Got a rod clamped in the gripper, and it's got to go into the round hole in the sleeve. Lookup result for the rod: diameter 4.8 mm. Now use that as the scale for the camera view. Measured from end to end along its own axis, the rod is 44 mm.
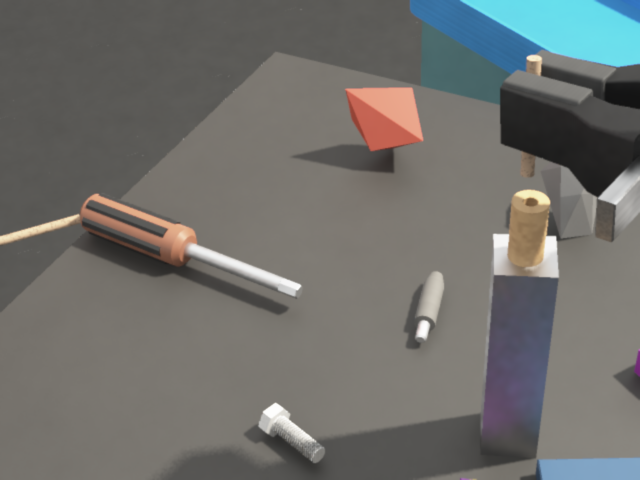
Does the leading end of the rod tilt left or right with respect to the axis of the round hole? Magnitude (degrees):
2° right

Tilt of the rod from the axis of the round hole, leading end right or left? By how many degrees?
2° right

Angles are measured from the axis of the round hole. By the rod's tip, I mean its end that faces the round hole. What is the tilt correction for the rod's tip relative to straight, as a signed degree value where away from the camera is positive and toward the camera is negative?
+7°

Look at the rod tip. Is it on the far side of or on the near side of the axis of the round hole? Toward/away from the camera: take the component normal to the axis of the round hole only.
Far side

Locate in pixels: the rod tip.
[527, 174]

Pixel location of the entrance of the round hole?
[530, 201]

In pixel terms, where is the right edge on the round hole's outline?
[538, 202]

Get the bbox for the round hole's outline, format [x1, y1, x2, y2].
[523, 197, 538, 206]

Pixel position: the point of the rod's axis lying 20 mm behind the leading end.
[530, 123]

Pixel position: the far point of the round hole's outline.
[531, 197]

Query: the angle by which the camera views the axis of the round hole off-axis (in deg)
52

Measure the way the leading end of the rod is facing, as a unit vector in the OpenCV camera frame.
[0.05, 0.85, 0.53]

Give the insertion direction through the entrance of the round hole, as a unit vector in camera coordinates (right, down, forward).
[0.04, 0.77, 0.64]

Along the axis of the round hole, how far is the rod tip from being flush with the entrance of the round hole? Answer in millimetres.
11 mm

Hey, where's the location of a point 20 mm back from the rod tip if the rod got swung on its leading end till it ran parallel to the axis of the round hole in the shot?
[531, 127]

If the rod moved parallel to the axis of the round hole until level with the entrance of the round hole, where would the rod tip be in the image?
[525, 199]
